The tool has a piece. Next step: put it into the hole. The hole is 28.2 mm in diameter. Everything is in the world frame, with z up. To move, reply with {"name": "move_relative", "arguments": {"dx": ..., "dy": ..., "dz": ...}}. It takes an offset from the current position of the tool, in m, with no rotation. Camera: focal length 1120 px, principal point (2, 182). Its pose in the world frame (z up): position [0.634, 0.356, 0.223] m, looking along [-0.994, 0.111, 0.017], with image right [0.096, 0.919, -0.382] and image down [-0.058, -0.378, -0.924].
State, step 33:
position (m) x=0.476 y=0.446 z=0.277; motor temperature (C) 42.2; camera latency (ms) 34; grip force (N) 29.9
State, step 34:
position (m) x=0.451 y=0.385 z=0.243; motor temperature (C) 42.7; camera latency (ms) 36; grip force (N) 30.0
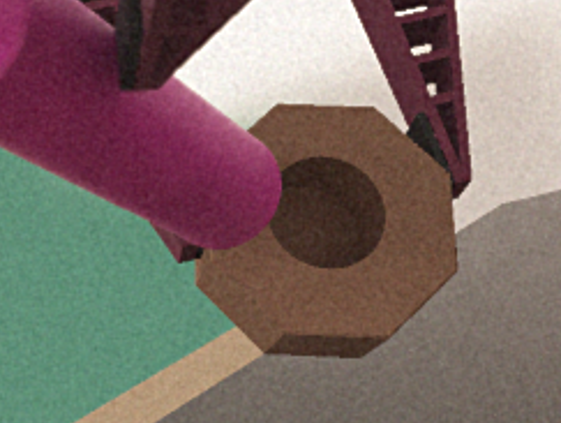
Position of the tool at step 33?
x=0.476 y=0.446 z=0.277
